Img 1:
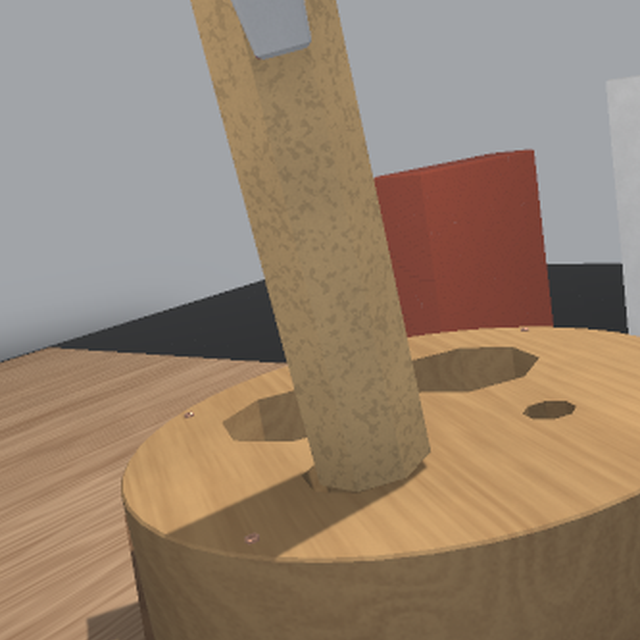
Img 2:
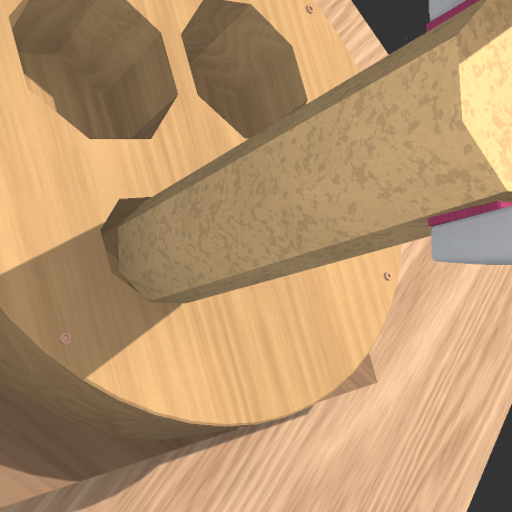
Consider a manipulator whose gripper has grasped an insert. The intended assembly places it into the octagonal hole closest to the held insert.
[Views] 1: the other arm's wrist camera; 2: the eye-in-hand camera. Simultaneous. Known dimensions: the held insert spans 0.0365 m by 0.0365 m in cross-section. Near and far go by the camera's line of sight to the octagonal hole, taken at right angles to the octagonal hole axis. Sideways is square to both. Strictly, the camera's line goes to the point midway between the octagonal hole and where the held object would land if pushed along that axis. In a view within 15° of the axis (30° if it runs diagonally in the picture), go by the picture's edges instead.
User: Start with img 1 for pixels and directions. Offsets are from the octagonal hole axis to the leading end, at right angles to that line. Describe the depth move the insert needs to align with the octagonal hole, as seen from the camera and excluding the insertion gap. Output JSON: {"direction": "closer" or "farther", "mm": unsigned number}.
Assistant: {"direction": "farther", "mm": 3.1}
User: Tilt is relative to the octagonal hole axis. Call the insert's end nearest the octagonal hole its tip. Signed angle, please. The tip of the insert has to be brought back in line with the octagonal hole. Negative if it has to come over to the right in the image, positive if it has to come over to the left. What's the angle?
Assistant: 4°
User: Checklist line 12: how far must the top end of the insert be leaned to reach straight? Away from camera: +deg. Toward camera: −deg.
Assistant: 7°
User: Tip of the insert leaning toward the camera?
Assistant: No
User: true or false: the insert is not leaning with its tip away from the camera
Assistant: false
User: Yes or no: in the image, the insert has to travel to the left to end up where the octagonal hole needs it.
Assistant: Yes
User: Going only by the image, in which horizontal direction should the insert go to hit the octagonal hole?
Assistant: Leftward
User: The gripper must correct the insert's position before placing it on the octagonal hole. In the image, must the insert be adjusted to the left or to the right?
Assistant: To the left
